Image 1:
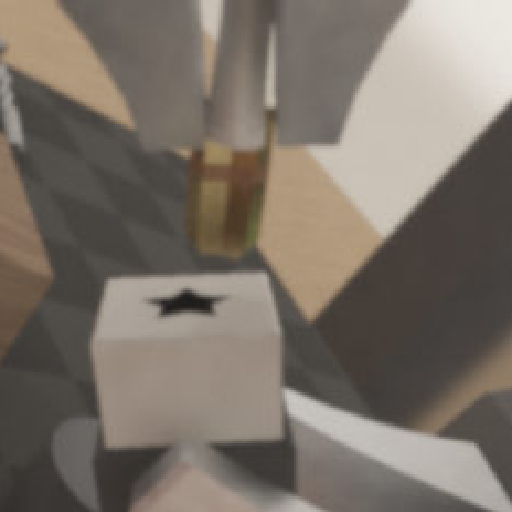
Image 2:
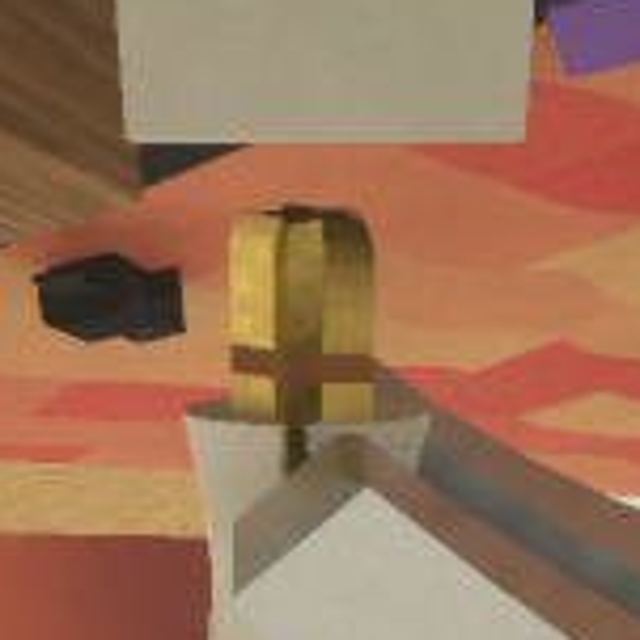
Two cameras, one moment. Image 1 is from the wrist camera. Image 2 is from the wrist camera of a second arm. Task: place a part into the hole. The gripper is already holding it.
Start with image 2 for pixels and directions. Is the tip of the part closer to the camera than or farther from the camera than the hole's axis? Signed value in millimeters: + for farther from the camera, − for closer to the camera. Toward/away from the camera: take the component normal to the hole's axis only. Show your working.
Image 2: tip at (308, 213), hole at (325, 92)
Image 1: tip at (220, 249), hole at (186, 303)
Let g be the gap along the axis, d the offset away from image 2's camera, and s the offset to the right in image 2
s ≈ -0.9 mm
In image 2 it looks 6.2 mm out along the axis: 0.97 g - 0.26 d = 6.2
In image 1 it looks 3.9 mm across the axis (right is positive): -1.0 d - 0.03 s = 3.9
Solving: g = 5.4 mm, d = -3.9 mm
Final answer: -3.9
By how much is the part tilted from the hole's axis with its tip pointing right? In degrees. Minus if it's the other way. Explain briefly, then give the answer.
Tip at (308, 213)
10 mm back along its center line: (307, 393)
If it were straight, that would be at (309, 382)
The difference has a component of 2.0 px left
At about 17.57 px/mm, that's 2.0 / 17.57 = 0.1 mm
Its back end leans asin(0.1 / 10) = 1° that way, so its tip points right
Final answer: 1
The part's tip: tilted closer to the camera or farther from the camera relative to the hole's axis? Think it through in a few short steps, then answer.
Tip at (308, 213)
10 mm back along its center line: (307, 393)
If it were straight, that would be at (309, 382)
The difference has a component of 12.5 px closer to the camera
At about 7.6 px/mm, that's 12.5 / 7.6 = 1.6 mm
Its back end leans asin(1.6 / 10) = 9° that way, so its tip points farther from the camera
Final answer: farther
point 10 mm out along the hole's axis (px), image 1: (179, 206)
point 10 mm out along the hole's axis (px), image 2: (325, 269)
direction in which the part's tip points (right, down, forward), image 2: [0.01, -0.91, -0.41]
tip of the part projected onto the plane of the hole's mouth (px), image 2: (308, 113)
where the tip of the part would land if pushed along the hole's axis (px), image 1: (222, 298)
